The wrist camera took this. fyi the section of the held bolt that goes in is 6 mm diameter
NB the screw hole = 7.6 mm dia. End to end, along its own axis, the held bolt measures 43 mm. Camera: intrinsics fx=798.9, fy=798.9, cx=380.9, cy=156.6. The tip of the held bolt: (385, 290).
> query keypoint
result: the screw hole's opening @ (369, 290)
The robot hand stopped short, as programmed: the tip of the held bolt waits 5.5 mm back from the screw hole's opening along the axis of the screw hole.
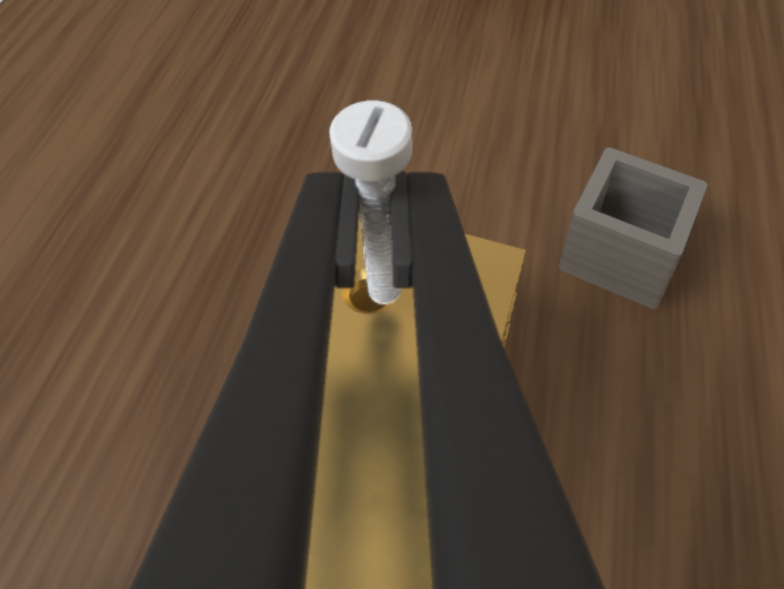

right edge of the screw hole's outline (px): (389, 290)
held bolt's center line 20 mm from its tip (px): (379, 224)
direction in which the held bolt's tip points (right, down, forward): [0.05, 0.65, 0.75]
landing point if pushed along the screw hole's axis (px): (384, 307)
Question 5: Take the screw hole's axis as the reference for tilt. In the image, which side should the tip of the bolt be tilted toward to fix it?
Left
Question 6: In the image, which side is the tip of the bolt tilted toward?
Right
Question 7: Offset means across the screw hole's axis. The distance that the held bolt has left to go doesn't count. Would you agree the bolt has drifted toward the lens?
Yes
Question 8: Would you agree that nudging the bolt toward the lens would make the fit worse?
Yes
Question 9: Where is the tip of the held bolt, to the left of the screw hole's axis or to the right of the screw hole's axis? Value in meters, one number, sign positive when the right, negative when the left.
0.0029
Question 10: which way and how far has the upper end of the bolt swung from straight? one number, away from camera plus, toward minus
-3°
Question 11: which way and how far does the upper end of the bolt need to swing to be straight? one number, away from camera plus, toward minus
+3°
